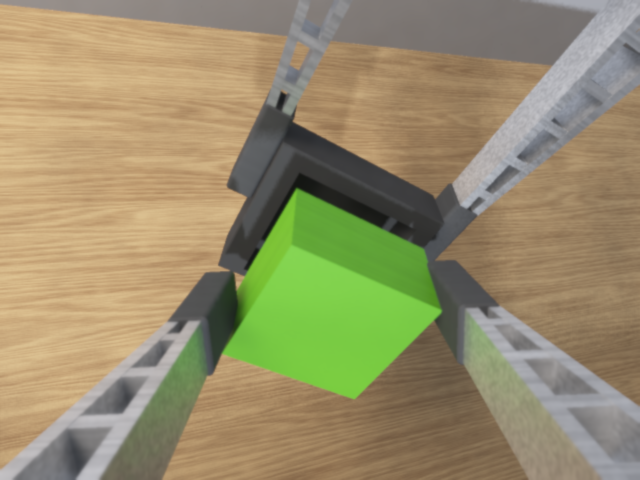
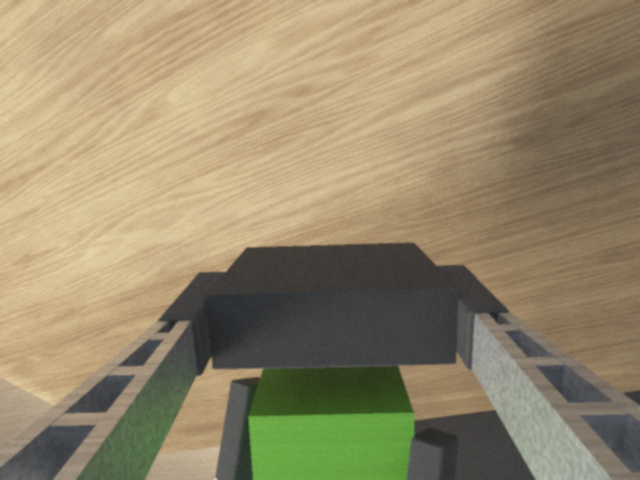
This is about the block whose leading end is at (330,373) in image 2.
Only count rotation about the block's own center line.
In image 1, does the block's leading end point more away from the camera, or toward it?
Away

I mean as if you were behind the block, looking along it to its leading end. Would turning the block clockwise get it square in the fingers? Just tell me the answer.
No

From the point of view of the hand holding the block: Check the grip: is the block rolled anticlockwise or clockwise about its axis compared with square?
Clockwise

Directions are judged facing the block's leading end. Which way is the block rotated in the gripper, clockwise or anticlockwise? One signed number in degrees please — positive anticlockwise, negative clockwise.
+32
